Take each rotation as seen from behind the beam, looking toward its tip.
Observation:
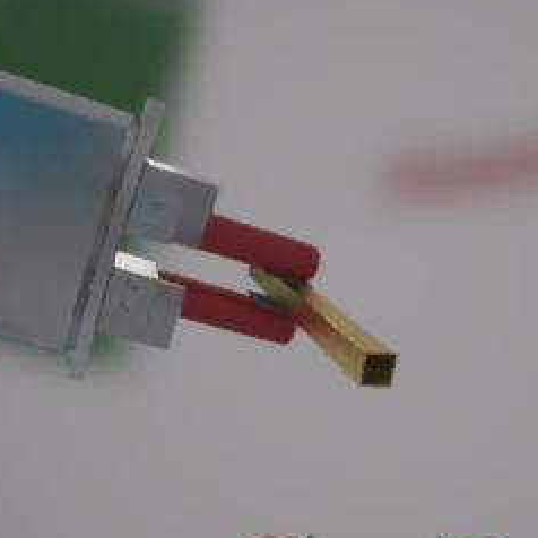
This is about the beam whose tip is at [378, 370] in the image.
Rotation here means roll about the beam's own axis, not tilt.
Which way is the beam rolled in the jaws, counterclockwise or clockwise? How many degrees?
clockwise, 10°
